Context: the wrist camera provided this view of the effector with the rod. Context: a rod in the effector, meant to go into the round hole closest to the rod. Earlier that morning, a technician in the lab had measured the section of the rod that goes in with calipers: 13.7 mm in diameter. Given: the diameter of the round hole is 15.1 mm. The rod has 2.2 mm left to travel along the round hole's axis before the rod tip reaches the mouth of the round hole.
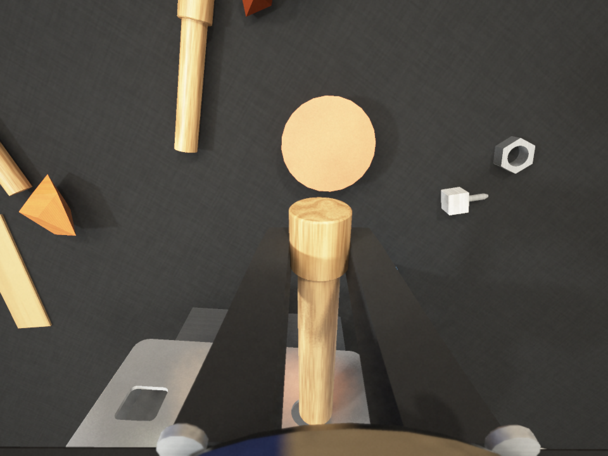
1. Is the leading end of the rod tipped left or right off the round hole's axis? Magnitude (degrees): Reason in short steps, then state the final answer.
Leading end at [315, 409]
50 mm back along its center line: [317, 316]
If it were straight, that would be at [327, 307]
The difference has a component of 8.3 px left
At about 2.86 px/mm, that's 8.3 / 2.86 = 2.9 mm
Its back end leans asin(2.9 / 50) = 3° that way, so its leading end points right
Answer: 3° right

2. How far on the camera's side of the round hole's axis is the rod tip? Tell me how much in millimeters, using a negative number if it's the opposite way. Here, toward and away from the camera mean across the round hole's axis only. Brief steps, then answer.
Leading end at [315, 409], round hole at [309, 412]
Gap along the axis ≈ 2.2 mm
Pushed straight in, it lands at [315, 413]
Its miss has a component of 0.2 px toward the camera
Scale that way ≈ 2.11 px/mm
Offset = 0.2 / 2.11 = 0.1 mm
Answer: 0.1

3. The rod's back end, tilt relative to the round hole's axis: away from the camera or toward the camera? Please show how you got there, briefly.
If it were straight, the rod would be seen about 40° from end-on
It's seen about 35° from end-on
Its back end leans 40 - 35 = 5° toward the camera, so its leading end points away from the camera
Answer: Toward

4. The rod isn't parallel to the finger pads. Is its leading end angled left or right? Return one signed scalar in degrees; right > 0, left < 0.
0

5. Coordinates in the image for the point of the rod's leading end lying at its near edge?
[314, 425]

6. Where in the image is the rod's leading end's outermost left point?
[299, 407]

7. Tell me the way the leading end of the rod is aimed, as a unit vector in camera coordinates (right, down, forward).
[0.00, 0.89, 0.46]

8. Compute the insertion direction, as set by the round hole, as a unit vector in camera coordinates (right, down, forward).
[-0.07, 0.93, 0.37]
